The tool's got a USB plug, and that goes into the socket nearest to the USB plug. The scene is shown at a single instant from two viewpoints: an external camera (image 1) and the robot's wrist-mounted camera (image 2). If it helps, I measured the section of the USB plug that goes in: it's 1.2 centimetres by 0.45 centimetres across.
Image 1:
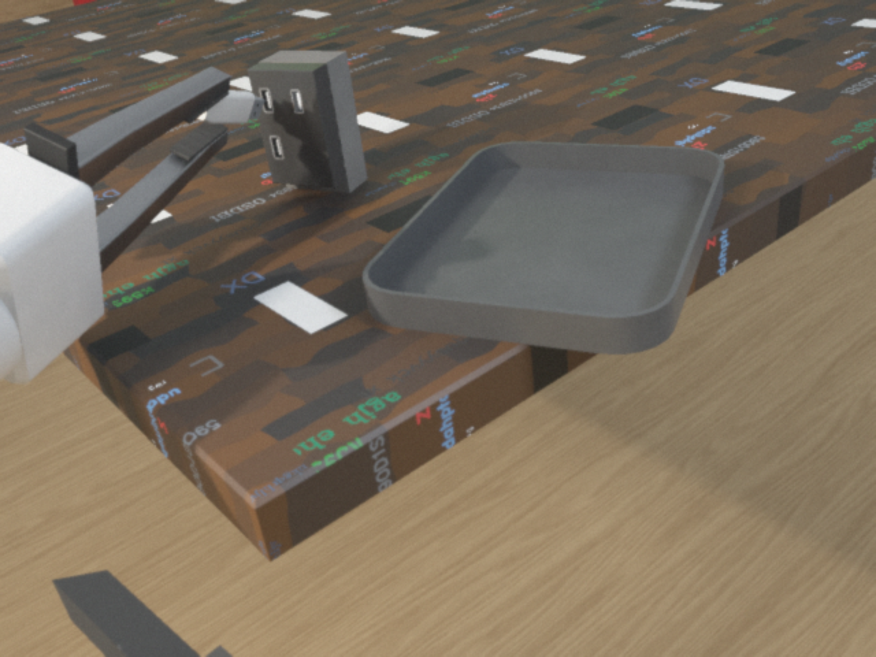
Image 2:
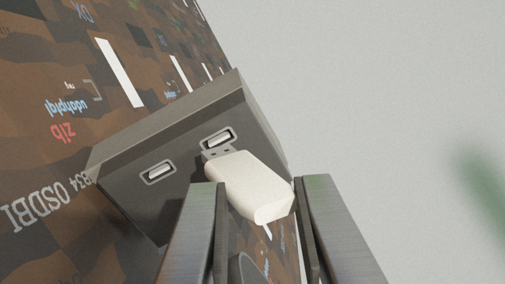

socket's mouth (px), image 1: x=266, y=100
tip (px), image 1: x=259, y=108
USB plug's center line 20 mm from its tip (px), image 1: x=237, y=107
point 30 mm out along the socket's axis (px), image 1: x=236, y=118
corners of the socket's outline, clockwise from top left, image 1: x=260, y=89, x=267, y=89, x=272, y=111, x=265, y=111
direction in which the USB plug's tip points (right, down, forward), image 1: [0.42, -0.20, 0.89]
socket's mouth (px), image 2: x=218, y=140
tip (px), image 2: x=215, y=152
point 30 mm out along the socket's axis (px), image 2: x=224, y=183
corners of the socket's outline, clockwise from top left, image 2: x=201, y=142, x=228, y=128, x=235, y=137, x=208, y=152
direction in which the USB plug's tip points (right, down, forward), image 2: [-0.43, -0.32, 0.84]
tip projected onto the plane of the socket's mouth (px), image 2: x=214, y=142
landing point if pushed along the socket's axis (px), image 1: x=267, y=103
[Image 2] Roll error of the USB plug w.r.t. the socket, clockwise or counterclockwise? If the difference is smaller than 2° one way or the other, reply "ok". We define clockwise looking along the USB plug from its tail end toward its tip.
clockwise
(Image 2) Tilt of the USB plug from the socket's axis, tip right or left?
left
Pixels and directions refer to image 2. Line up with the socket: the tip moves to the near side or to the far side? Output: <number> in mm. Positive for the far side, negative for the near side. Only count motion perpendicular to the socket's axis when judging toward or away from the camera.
-0.6
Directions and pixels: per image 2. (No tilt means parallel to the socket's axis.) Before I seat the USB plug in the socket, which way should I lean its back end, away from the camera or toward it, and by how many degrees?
Away from the camera, by 8 degrees.
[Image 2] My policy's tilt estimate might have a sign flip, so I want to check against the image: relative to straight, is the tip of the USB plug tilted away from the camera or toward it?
The tip is tilted away from the camera.
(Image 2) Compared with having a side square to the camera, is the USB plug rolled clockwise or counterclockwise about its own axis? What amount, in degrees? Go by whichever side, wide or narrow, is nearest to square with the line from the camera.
clockwise, 33°
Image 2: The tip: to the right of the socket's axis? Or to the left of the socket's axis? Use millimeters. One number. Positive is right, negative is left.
-1.7
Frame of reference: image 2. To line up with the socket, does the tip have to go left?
no
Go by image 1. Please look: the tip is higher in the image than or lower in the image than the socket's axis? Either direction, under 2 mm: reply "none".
none
